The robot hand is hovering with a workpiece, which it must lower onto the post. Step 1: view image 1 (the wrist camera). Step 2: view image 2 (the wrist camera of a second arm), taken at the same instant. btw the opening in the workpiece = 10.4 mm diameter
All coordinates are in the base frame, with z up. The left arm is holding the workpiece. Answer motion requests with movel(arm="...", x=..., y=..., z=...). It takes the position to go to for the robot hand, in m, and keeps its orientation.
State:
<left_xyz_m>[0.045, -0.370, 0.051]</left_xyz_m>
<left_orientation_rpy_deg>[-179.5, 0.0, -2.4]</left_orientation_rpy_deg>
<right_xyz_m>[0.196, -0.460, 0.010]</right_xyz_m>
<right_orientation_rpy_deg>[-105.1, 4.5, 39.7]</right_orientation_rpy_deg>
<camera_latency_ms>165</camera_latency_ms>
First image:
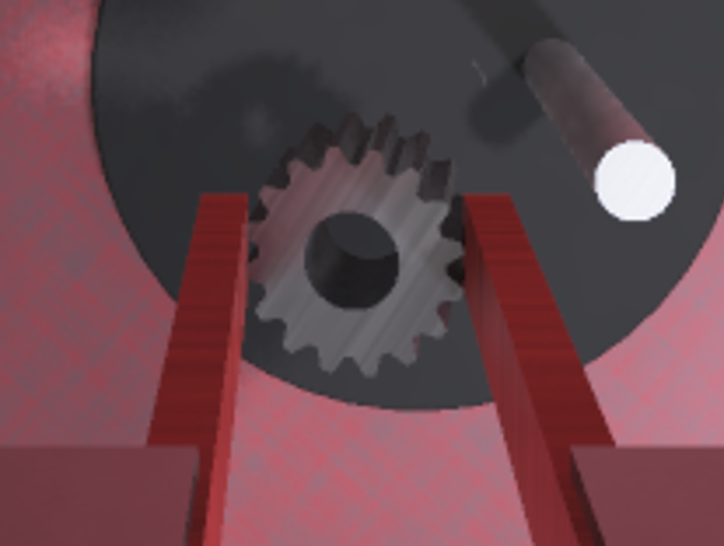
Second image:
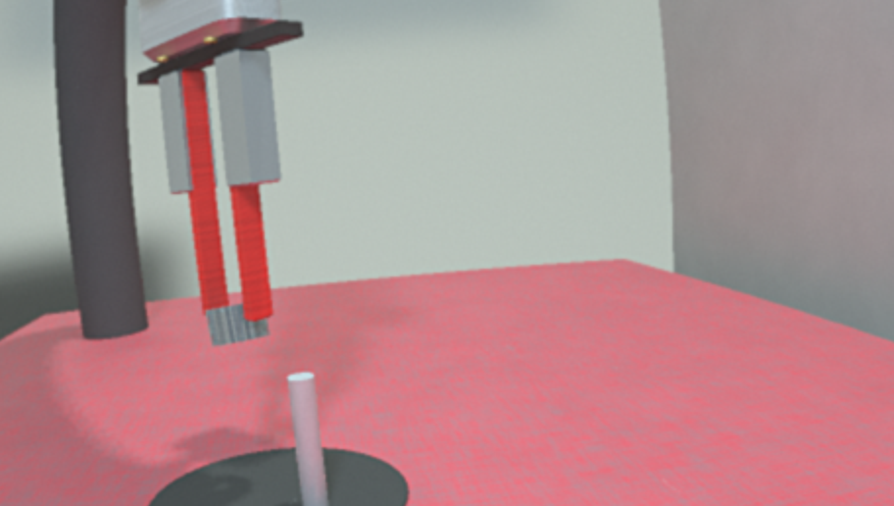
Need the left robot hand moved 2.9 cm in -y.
movel(arm="left", x=0.045, y=-0.399, z=0.051)
